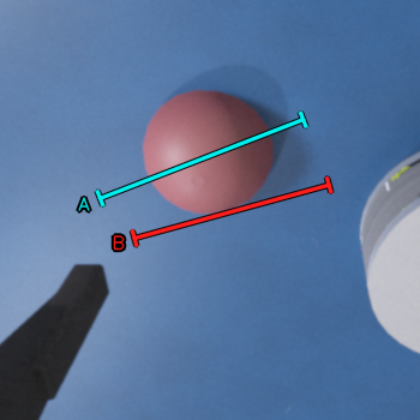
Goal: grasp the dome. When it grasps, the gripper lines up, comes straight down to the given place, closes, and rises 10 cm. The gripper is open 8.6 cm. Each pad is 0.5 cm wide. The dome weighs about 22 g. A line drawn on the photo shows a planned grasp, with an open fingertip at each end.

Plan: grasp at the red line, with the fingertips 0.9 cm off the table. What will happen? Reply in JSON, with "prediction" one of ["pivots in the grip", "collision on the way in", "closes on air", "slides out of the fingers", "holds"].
{"prediction": "slides out of the fingers"}
